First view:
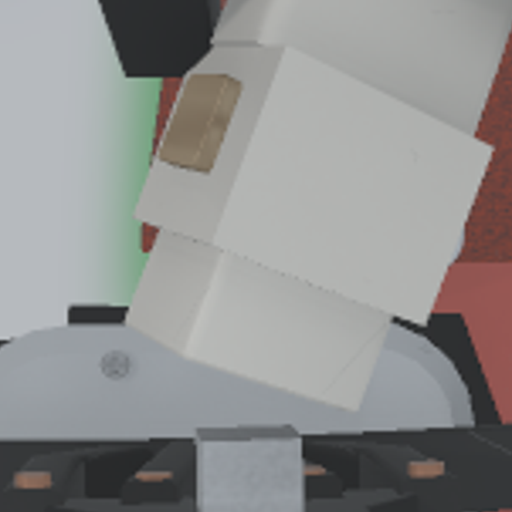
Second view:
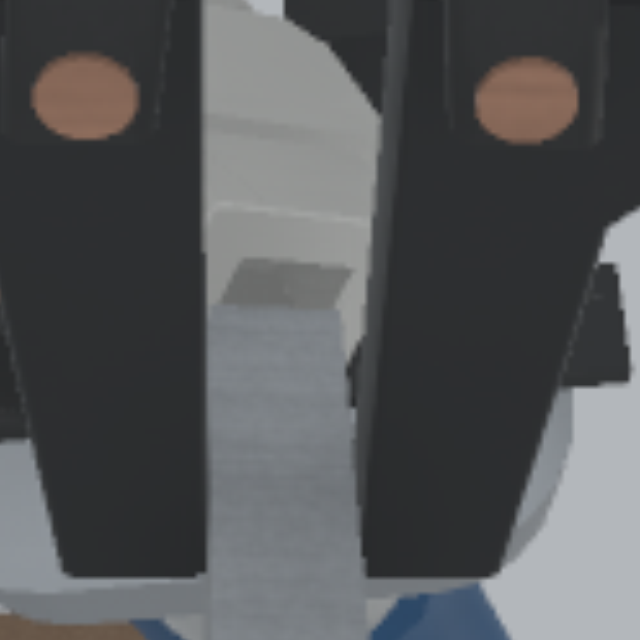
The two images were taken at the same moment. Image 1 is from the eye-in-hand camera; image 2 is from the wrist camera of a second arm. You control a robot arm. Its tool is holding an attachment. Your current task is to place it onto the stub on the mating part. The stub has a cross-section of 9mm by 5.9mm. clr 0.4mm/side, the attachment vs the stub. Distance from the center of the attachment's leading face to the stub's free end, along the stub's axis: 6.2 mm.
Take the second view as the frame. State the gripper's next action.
Tilt the attachment's rear end 21° to the right and 5° further from the camera, pivoting on its leading end. Turn it 20° clockwise, as seen from its rear end. Move the attachment 0.8 mm to the left and 1.2 mm nearer to the camera. Then push it straight on.
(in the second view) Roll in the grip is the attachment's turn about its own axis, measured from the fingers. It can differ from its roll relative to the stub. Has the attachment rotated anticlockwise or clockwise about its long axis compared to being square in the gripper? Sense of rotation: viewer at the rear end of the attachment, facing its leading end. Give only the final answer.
Anticlockwise
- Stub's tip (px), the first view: (247, 433)
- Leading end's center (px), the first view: (237, 369)
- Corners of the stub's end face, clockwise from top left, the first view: (195, 428), (292, 424), (302, 438), (200, 442)
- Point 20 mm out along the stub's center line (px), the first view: (244, 214)
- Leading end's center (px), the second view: (280, 298)
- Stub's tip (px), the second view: (271, 340)
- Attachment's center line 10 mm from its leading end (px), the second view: (227, 215)
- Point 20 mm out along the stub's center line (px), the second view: (263, 175)
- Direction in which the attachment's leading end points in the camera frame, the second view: [0.38, 0.73, -0.57]
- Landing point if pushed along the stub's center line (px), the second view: (283, 353)
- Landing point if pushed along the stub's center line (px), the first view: (238, 436)
